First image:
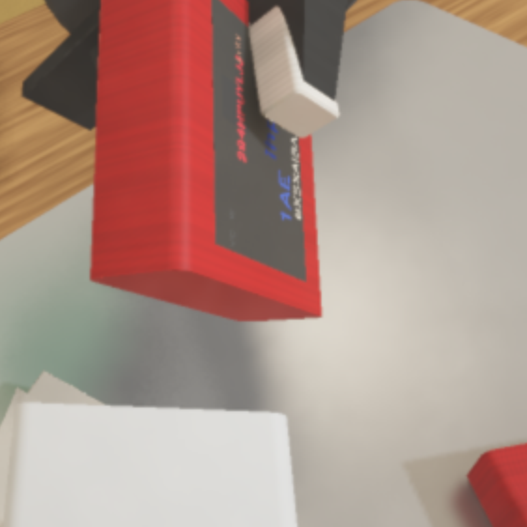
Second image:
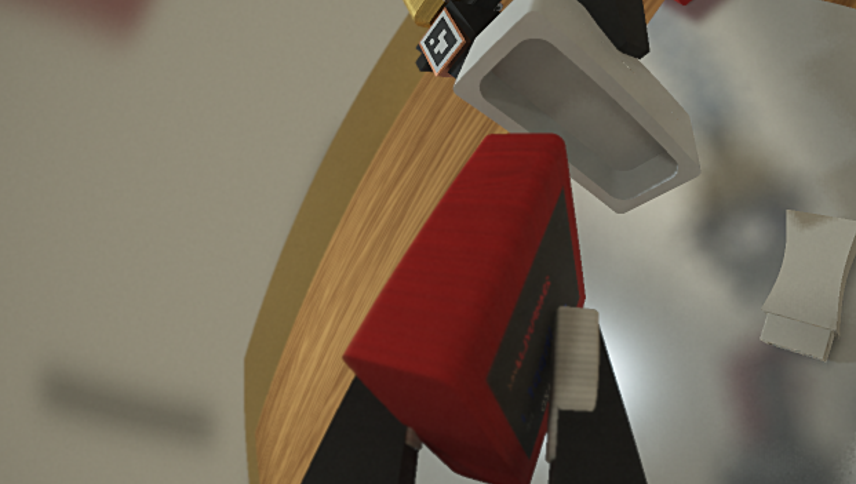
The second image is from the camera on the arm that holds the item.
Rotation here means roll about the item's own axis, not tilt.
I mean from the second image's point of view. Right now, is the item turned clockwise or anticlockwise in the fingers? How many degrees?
Anticlockwise, 13°
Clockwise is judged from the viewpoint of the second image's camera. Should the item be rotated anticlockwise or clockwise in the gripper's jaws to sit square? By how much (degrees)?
Clockwise, 13°
